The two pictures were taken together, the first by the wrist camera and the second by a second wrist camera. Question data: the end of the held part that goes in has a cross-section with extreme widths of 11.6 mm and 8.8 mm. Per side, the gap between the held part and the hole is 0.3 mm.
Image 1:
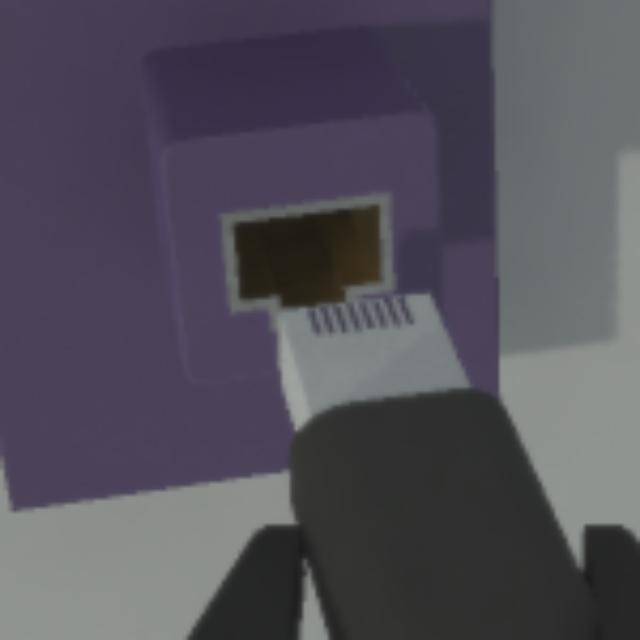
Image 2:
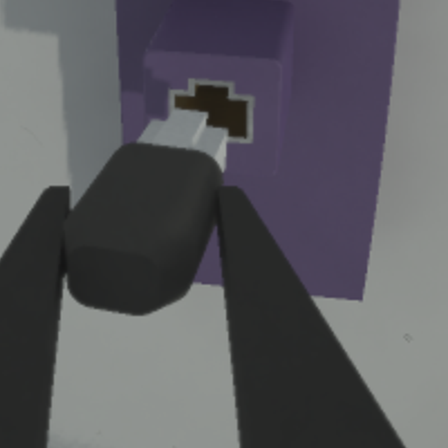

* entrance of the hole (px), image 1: [309, 253]
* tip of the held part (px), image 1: [353, 335]
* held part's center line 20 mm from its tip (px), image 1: [415, 505]
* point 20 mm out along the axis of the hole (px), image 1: [353, 364]
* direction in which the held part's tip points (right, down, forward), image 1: [-0.25, -0.60, 0.76]
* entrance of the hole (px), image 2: [211, 116]
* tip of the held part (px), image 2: [188, 143]
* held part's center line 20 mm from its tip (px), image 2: [157, 200]
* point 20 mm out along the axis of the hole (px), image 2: [188, 183]
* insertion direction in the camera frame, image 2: [0.23, -0.48, 0.85]
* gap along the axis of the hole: 12.1 mm
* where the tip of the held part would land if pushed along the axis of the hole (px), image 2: [202, 106]
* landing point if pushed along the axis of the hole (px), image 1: [326, 270]
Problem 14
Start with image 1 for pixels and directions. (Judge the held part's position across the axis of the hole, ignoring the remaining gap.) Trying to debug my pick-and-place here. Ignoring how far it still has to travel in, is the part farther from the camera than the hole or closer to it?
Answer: Farther
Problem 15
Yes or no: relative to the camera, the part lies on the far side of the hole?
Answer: Yes
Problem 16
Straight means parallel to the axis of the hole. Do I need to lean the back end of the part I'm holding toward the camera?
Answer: Yes.
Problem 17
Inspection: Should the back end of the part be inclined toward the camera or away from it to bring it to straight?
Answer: The back end should be inclined 9° toward the camera.
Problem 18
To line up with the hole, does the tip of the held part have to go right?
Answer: no
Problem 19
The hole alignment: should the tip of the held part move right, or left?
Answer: left
